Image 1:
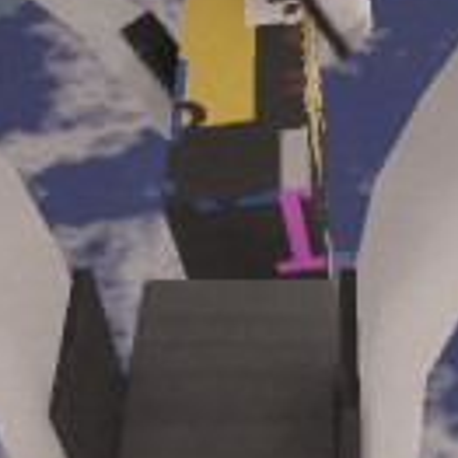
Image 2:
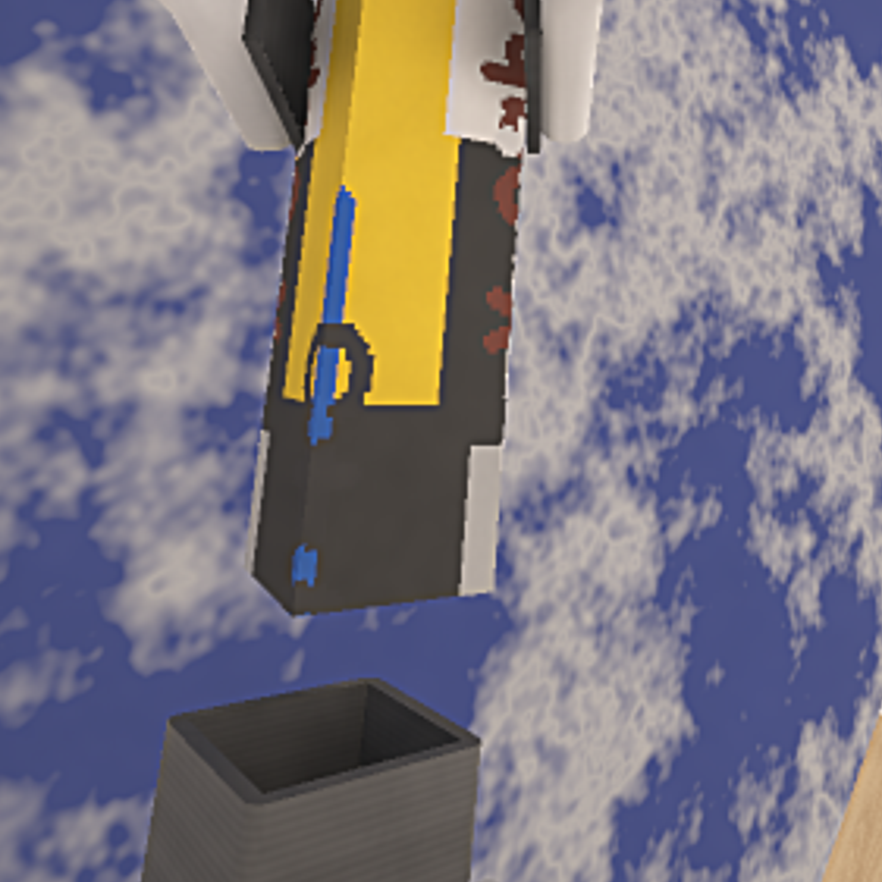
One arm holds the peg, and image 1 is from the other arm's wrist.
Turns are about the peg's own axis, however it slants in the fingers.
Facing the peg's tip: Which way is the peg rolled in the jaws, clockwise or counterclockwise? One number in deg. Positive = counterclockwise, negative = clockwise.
-28

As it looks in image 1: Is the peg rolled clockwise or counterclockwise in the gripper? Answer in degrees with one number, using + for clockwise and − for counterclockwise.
28

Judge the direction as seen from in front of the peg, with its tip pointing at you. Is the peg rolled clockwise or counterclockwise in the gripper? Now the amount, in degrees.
28° clockwise
